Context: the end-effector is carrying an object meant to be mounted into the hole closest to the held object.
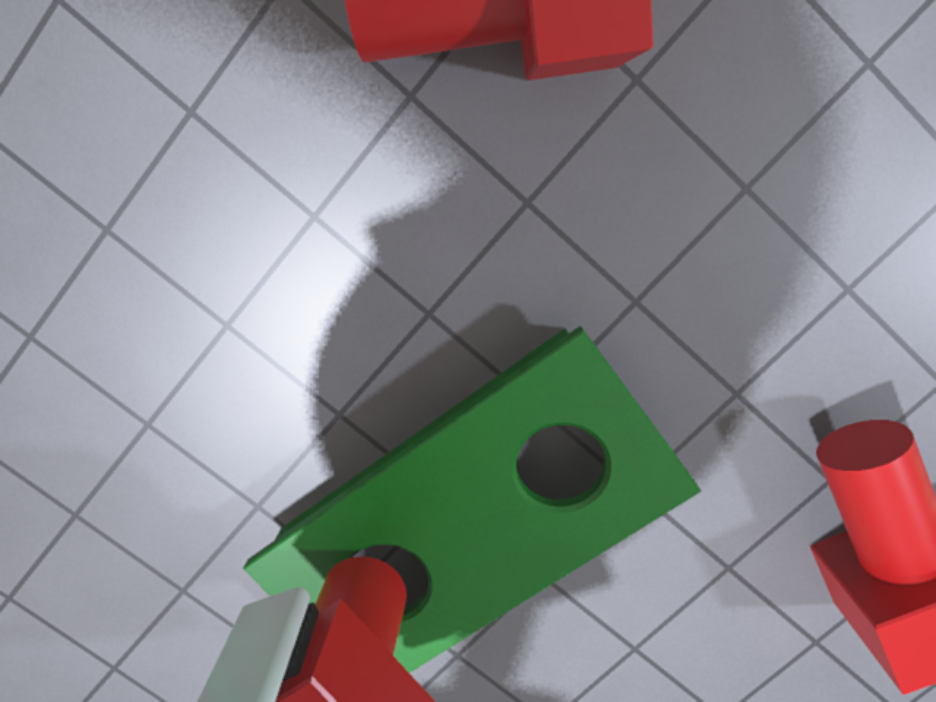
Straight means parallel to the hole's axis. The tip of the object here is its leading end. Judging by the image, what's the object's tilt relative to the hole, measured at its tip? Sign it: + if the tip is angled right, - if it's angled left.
2°
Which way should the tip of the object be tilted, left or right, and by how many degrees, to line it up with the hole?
Left, 2 degrees
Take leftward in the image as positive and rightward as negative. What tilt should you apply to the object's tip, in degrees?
2°
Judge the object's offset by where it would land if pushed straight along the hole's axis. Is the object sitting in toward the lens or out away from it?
out
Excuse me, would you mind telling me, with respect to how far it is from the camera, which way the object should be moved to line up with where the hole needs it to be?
Nearer the camera
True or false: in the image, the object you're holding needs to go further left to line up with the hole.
False
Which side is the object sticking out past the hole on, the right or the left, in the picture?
left
